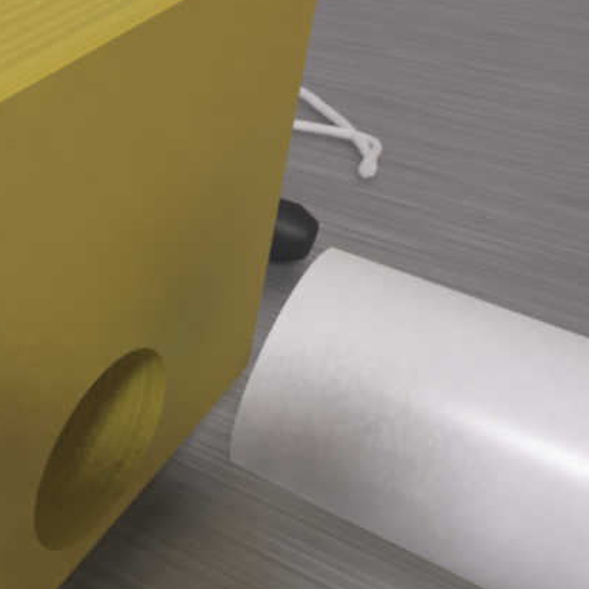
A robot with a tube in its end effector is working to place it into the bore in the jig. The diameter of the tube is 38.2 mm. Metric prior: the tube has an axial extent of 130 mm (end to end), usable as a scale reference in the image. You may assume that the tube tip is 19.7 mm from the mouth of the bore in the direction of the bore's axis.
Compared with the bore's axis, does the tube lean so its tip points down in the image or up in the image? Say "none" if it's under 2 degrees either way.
none
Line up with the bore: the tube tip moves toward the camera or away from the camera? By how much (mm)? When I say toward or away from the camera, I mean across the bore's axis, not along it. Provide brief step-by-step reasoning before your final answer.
Tip at (286, 358), bore at (105, 451)
Gap along the axis ≈ 19.7 mm
Pushed straight in, it lands at (182, 314)
Its miss has a component of 9.2 px away from the camera
Scale that way ≈ 2.12 px/mm
Offset = 9.2 / 2.12 = 4.3 mm
Answer: Toward, 4.3 mm
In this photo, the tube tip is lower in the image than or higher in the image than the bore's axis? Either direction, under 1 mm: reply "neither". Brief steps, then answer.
Tip at (286, 358), bore at (105, 451)
Gap along the axis ≈ 19.7 mm
Pushed straight in, it lands at (182, 314)
Its miss has a component of 157.0 px up in the image
Scale that way ≈ 5.75 px/mm
Offset = 157.0 / 5.75 = 27.3 mm
Answer: Higher
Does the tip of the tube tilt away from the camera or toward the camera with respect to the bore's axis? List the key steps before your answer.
If it were straight, the tube would be seen about 77° from end-on
It's seen about 79° from end-on
Its tail end leans 79 - 77 = 2° away from the camera, so its tip points toward the camera
Answer: Toward
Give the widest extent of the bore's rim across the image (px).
226 px
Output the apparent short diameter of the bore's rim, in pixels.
85 px
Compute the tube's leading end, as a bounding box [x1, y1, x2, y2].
[230, 248, 338, 462]
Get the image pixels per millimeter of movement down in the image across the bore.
5.8
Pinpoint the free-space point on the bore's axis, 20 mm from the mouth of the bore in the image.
(206, 506)
